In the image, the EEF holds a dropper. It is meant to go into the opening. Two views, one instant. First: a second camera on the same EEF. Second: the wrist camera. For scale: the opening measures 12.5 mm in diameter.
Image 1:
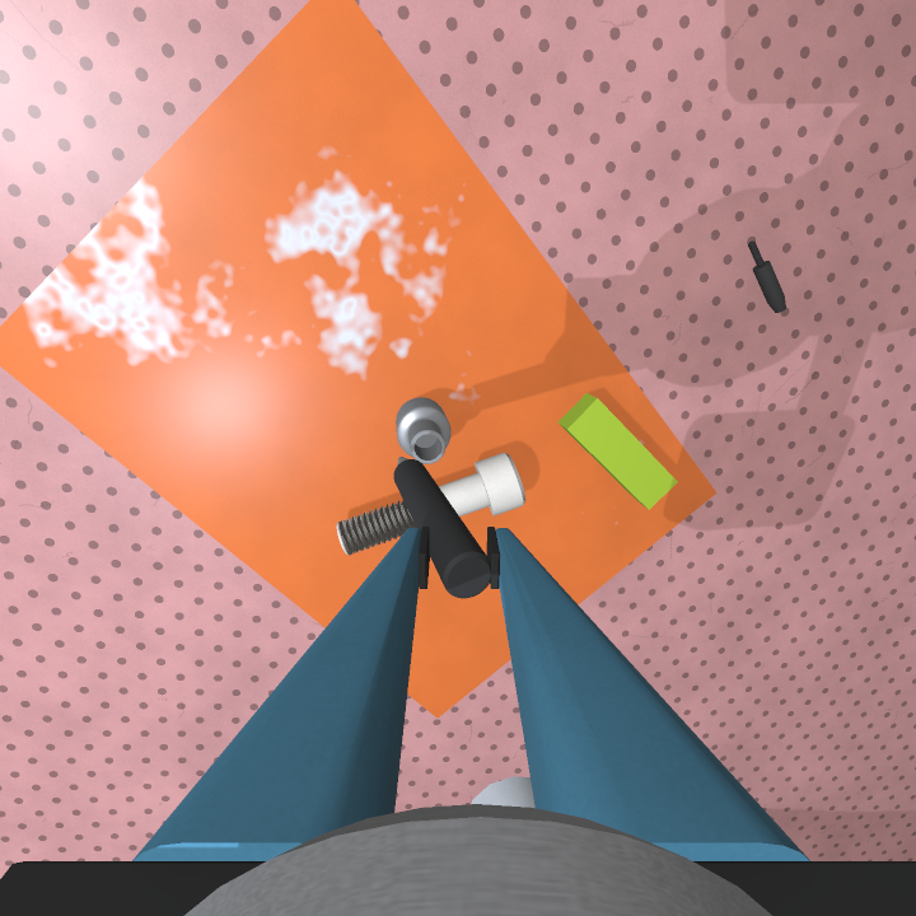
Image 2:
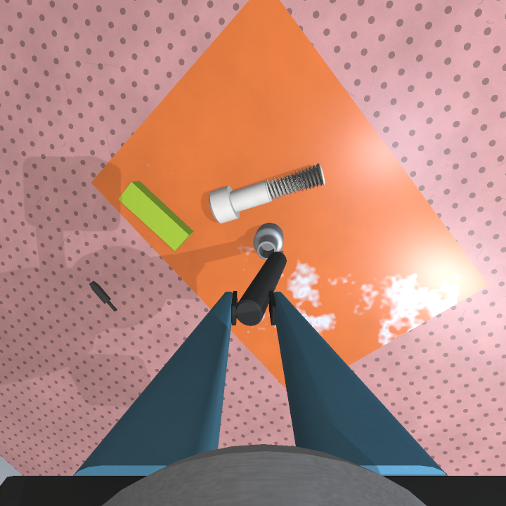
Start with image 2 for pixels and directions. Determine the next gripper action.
Swing the dropper's tail end 8 degrees right, pivoting on its tip. Move the dropper 12.4 mm left and 3.2 mm farther from the camera. Then slide it straight in.
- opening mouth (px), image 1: (428,447)
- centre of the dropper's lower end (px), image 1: (400,458)
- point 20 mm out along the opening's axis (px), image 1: (431,461)
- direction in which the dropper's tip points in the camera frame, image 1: [-0.27, -0.29, 0.92]
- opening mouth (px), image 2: (266,250)
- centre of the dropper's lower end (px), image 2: (282,252)
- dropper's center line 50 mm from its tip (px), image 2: (269,275)
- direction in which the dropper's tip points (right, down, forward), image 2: [0.27, -0.27, 0.92]
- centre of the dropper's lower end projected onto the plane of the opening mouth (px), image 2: (282,248)
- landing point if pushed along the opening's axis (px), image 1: (400,452)
